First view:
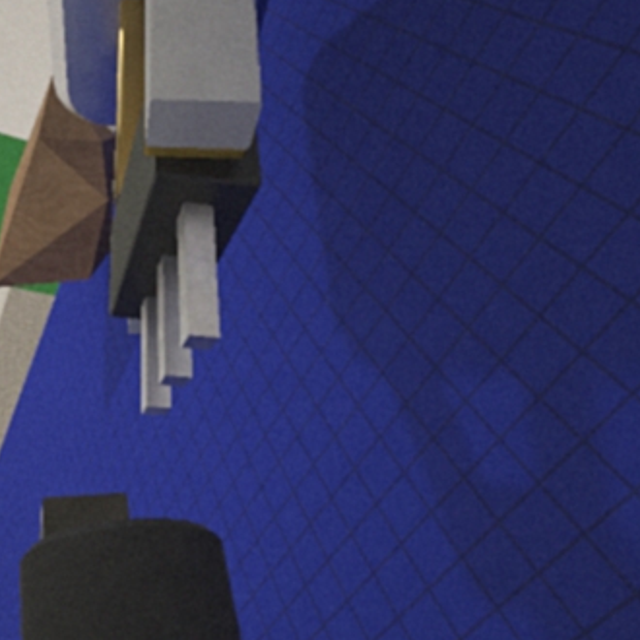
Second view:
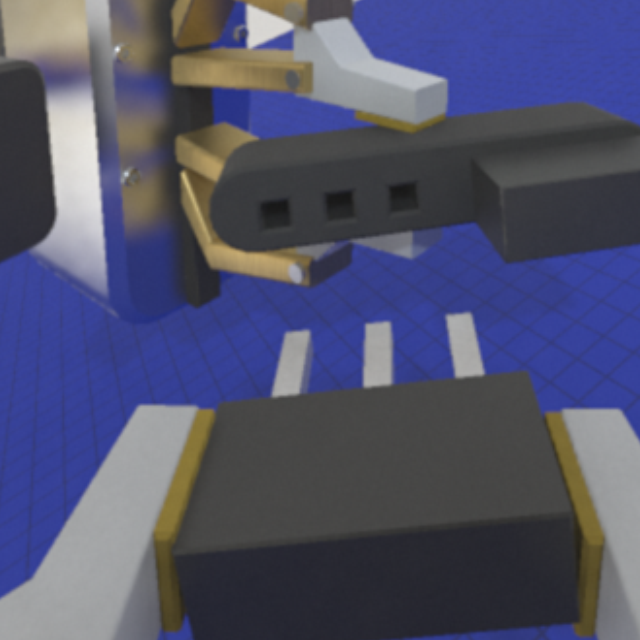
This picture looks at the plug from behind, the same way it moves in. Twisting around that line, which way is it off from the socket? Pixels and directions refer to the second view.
Counterclockwise.
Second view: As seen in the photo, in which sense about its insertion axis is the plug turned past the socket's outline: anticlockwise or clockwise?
anticlockwise
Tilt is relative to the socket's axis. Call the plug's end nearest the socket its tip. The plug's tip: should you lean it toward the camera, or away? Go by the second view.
away
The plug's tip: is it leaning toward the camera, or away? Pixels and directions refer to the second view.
toward
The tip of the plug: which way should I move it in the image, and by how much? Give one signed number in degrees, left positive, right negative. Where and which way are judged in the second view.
8°
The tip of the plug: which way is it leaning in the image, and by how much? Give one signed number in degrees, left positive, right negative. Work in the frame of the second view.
-8°
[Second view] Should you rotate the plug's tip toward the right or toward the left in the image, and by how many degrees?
Toward the left, 8°
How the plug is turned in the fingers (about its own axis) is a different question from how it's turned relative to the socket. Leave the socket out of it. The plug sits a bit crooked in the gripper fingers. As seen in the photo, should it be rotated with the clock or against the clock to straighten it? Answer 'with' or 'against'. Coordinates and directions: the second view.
with
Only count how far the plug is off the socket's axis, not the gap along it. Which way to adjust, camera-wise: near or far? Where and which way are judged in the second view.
Near.
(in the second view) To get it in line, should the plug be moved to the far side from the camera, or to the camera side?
To the camera side, 11 mm.
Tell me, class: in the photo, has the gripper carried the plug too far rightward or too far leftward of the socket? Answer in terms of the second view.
It has carried it too far rightward.
